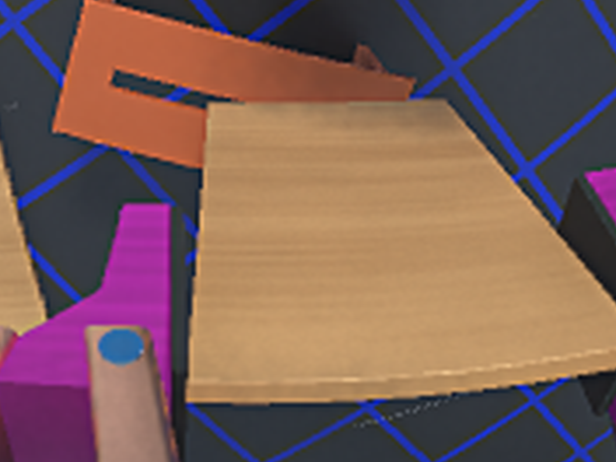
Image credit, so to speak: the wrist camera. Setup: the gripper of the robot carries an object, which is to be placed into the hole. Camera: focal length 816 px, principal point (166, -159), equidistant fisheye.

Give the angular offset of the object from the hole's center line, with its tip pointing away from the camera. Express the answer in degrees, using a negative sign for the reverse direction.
2
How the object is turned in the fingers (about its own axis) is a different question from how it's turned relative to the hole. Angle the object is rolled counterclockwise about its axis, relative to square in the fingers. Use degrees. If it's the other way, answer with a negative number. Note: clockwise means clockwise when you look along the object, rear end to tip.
0
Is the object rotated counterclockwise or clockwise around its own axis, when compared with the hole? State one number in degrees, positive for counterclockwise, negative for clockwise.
15
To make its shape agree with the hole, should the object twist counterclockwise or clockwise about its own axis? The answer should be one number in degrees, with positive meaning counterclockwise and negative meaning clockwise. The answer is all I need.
-15
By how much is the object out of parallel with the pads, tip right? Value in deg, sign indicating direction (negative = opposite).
4
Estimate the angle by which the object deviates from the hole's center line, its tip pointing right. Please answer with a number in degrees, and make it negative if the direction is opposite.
2
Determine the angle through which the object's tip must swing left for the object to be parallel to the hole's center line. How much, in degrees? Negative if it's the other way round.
2
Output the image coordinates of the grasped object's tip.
(328, 109)
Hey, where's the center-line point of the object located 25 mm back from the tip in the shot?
(343, 151)
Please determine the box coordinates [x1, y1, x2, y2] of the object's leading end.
[208, 98, 443, 116]
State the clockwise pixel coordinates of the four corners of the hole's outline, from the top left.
(114, 69), (341, 124), (335, 142), (109, 88)
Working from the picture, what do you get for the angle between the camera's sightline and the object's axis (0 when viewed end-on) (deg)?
20
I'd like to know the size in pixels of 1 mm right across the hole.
4.5
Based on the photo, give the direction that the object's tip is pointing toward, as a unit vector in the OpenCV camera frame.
[0.07, 0.00, 1.00]
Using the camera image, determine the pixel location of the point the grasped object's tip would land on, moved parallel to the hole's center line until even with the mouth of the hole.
(322, 97)
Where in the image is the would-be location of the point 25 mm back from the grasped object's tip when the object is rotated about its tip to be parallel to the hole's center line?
(348, 155)
